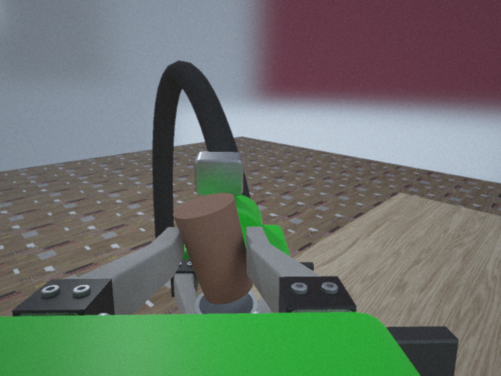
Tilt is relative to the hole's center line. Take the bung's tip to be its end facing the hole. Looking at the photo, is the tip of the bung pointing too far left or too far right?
It's pointing too far right.

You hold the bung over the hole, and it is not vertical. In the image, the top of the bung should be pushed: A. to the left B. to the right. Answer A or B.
B

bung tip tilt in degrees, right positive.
15

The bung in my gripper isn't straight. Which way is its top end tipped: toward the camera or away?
Away from the camera.

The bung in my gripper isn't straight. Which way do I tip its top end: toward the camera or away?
Toward the camera.

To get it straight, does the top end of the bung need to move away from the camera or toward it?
Toward

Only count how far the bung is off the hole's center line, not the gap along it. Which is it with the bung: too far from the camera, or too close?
Too close to the camera, 2 mm.

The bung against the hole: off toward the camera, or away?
toward the camera

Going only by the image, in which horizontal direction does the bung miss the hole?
Rightward
